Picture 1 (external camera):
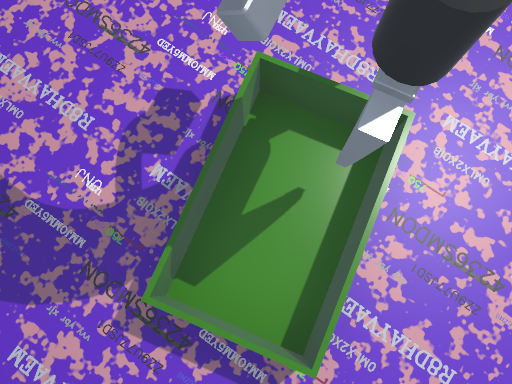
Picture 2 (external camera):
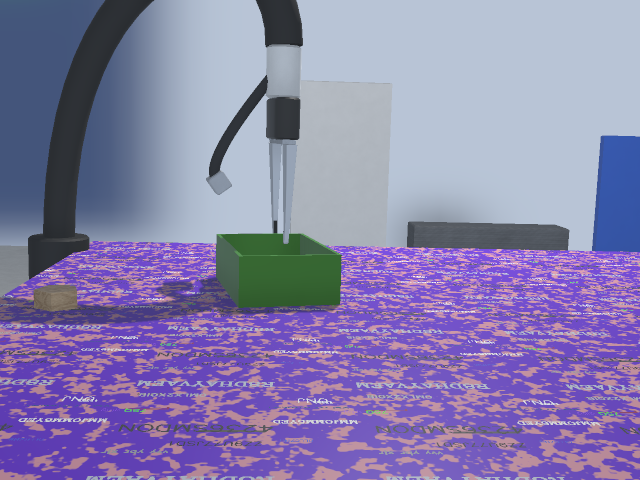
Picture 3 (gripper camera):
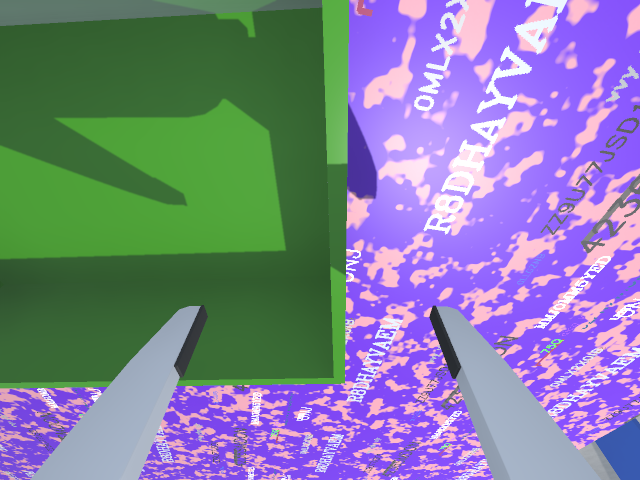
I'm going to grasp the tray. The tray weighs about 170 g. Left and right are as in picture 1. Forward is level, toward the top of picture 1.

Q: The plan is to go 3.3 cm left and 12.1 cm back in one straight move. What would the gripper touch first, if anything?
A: The tray
